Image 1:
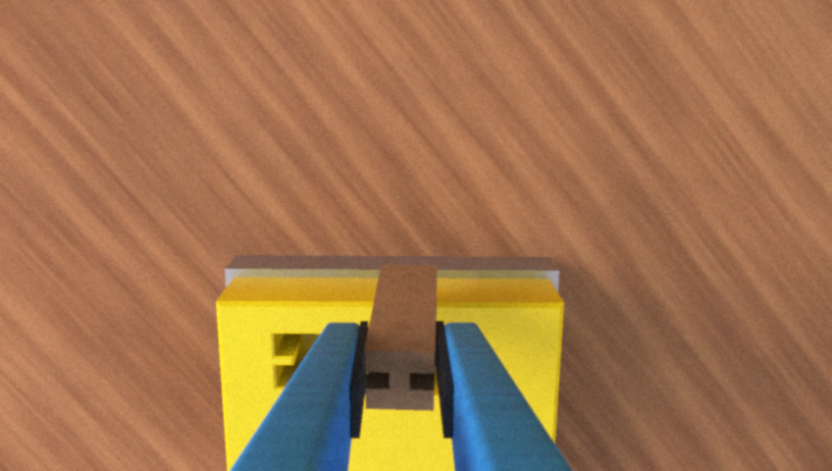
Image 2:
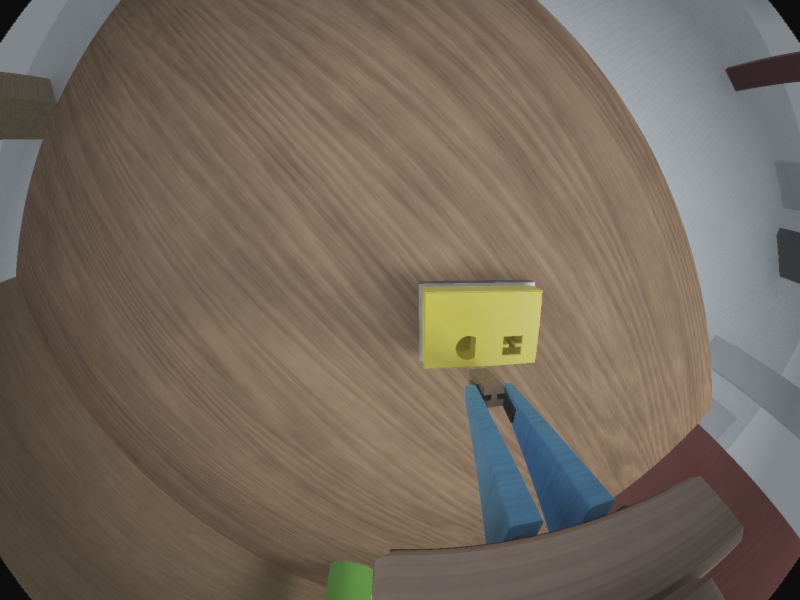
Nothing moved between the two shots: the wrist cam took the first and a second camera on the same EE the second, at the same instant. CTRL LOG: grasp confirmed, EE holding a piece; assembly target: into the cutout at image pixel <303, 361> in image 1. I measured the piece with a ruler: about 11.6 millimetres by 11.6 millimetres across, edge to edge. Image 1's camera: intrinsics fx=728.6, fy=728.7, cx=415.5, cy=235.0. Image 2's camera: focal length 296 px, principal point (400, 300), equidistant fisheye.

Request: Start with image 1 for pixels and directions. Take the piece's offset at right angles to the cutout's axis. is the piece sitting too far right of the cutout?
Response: yes

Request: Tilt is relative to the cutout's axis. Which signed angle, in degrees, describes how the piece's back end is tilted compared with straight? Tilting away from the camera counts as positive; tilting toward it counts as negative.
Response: +8°

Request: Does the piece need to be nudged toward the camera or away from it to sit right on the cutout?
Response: Away from it
